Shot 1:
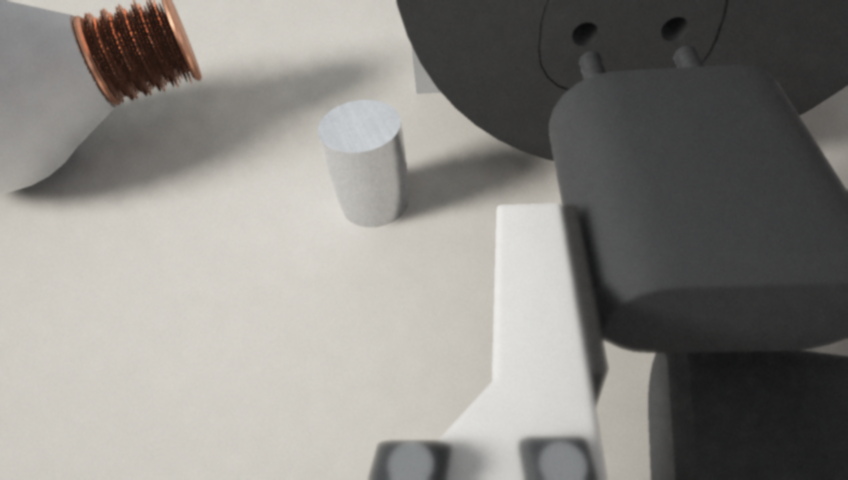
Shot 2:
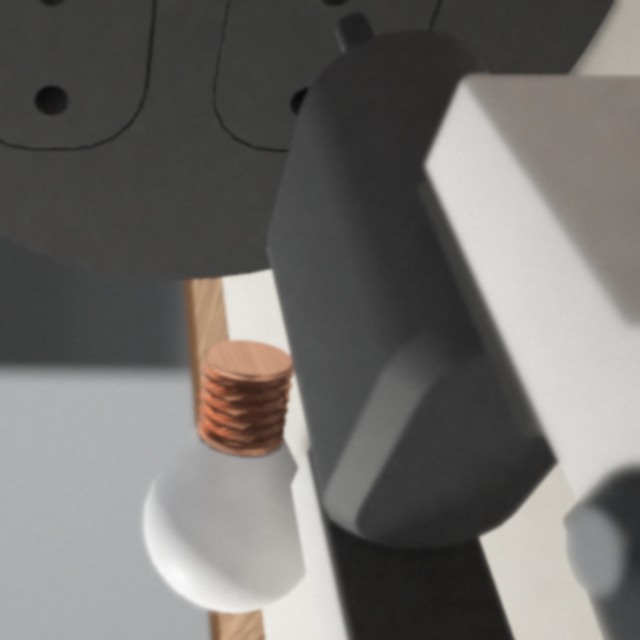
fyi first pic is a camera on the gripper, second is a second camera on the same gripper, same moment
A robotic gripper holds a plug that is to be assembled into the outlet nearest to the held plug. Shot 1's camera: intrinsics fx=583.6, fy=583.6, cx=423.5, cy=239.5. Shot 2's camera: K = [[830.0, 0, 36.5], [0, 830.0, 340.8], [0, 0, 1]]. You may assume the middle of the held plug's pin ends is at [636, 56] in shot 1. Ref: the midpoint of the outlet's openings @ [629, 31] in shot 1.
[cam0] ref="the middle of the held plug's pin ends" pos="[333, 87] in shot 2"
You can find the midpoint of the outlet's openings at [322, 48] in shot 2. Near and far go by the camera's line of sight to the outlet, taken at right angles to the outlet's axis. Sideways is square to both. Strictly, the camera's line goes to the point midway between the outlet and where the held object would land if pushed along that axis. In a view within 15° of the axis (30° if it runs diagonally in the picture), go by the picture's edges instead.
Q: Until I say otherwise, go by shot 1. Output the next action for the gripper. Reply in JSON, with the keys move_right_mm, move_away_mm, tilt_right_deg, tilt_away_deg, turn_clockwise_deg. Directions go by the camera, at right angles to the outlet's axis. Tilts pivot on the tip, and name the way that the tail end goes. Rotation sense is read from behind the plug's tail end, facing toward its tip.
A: {"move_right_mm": 0.4, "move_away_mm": 0.4, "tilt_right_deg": 0, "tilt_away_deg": 0, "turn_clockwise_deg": 0}

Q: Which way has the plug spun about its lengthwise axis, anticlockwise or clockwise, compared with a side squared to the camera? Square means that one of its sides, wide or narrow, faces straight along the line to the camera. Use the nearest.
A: clockwise

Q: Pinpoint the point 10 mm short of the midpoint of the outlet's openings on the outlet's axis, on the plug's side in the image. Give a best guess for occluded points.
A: [639, 57]

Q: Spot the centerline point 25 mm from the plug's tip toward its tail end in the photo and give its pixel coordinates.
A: [666, 133]

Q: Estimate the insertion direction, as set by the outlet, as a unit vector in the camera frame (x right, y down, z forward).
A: [0.03, -0.76, 0.65]

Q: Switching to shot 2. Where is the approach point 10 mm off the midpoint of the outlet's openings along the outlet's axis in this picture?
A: [335, 84]

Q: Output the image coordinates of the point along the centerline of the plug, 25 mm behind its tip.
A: [373, 196]

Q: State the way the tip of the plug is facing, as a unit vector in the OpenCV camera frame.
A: [0.03, -0.75, 0.66]

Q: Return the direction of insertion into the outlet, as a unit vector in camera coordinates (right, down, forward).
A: [0.03, -0.76, 0.65]

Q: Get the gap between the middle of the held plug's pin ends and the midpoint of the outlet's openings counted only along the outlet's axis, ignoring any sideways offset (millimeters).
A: 9.9

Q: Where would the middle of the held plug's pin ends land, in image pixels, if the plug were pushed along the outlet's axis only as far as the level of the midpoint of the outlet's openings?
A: [320, 51]

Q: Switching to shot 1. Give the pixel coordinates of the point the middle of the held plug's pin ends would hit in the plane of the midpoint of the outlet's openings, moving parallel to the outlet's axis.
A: [627, 31]

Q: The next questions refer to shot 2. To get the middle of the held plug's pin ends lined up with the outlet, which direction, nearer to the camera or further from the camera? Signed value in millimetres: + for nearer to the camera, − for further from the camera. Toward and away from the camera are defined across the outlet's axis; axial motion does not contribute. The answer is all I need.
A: 0.4
